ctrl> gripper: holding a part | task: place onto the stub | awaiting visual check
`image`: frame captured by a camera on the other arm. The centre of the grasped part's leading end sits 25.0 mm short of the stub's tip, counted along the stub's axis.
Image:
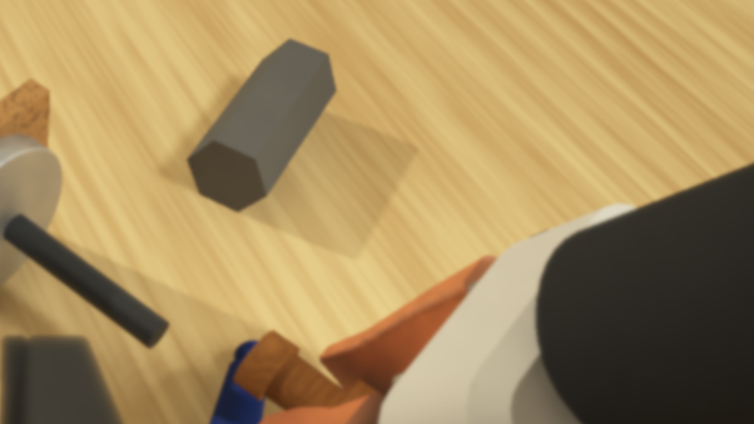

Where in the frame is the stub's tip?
(158, 335)
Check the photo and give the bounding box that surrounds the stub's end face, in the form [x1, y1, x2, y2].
[147, 321, 169, 349]
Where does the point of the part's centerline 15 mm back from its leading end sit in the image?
(295, 385)
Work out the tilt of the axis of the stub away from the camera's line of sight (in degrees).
76
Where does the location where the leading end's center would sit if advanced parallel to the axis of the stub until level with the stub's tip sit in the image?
(187, 307)
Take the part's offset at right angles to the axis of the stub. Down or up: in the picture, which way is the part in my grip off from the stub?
up
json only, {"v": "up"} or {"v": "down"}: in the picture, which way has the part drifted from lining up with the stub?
{"v": "up"}
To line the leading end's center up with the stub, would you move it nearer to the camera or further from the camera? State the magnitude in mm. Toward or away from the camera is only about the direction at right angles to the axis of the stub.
7.5 mm nearer
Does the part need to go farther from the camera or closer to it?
Closer to the camera, by 7.5 mm.
